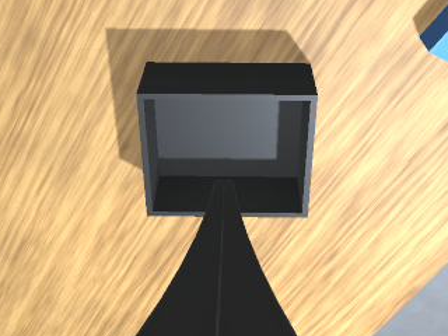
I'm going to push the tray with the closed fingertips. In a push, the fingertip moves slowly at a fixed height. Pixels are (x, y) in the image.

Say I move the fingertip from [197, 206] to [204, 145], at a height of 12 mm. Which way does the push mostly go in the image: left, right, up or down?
up

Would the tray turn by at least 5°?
Yes.
